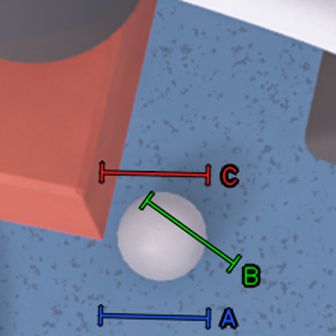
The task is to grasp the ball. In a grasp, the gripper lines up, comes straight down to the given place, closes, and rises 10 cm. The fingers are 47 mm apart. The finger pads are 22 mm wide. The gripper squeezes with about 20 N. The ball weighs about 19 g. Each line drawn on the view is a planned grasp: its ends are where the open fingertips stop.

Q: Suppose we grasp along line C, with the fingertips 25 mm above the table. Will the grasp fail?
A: Yes.
